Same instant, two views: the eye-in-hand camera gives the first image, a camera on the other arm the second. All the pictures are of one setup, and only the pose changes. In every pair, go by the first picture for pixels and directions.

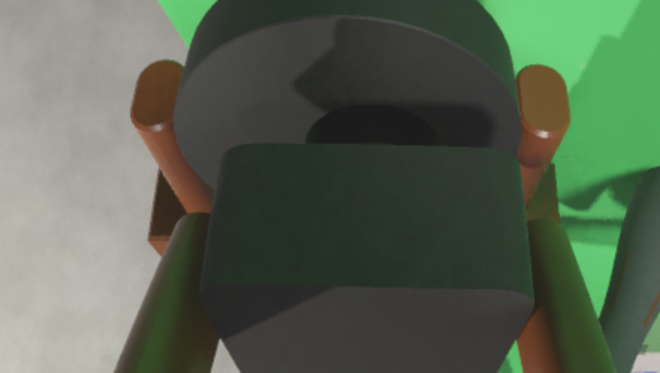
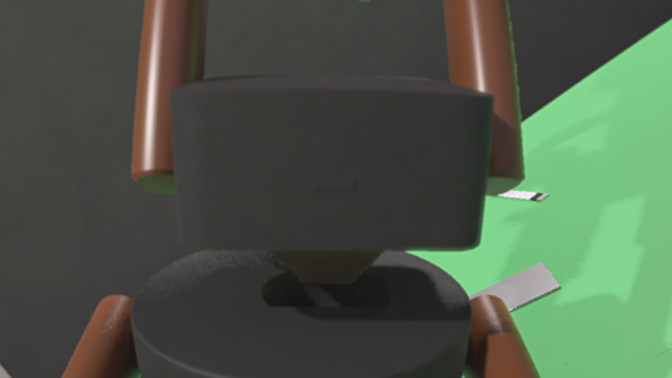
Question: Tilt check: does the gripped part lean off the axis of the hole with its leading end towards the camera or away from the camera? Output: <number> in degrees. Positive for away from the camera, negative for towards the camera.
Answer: 0

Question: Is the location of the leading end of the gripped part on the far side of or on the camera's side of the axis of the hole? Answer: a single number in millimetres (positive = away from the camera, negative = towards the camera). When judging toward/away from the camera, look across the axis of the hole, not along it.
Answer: 0.0

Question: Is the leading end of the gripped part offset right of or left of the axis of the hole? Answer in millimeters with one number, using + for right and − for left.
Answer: 0.0

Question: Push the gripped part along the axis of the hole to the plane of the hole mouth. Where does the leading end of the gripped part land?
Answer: (371, 147)

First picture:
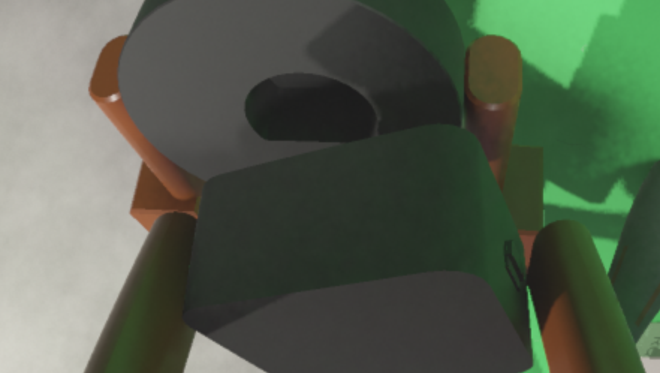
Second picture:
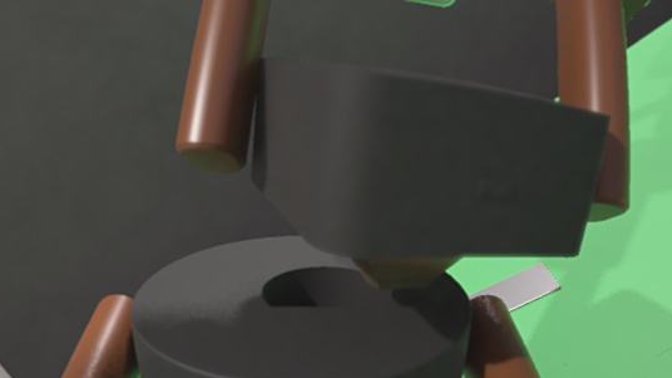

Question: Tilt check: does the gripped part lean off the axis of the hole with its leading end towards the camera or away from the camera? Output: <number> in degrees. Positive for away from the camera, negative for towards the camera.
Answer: 1

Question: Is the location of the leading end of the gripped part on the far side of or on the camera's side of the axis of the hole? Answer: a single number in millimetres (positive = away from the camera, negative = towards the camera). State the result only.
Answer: 3.3

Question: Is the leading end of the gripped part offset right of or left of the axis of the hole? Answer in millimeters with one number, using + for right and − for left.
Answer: 13.5

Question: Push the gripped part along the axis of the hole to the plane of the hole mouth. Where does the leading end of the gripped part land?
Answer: (377, 139)
